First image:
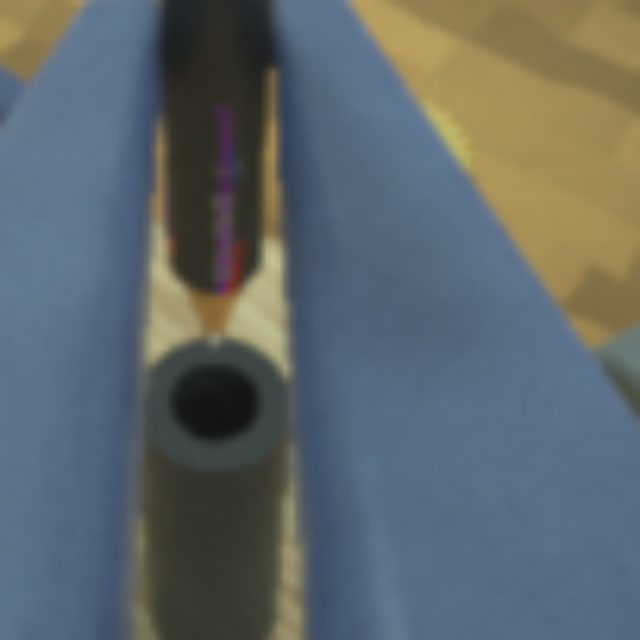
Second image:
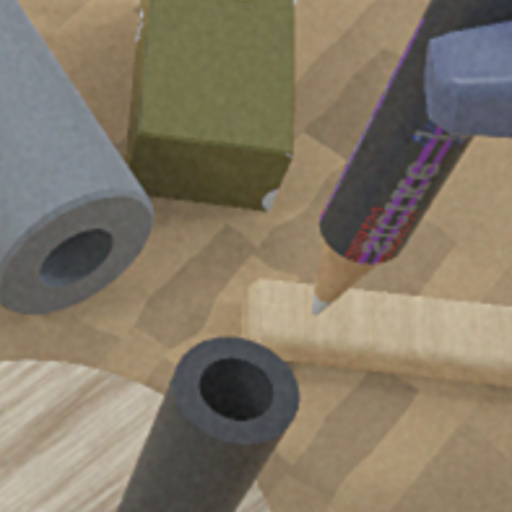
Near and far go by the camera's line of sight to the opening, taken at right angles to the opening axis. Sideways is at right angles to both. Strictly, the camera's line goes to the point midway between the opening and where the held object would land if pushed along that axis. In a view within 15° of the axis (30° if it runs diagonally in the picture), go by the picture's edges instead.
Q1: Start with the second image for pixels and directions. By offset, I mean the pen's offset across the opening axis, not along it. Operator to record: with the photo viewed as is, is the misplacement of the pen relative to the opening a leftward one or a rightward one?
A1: Rightward
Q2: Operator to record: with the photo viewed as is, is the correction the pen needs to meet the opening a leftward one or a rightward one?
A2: Leftward
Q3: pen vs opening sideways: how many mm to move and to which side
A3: 4 mm, left
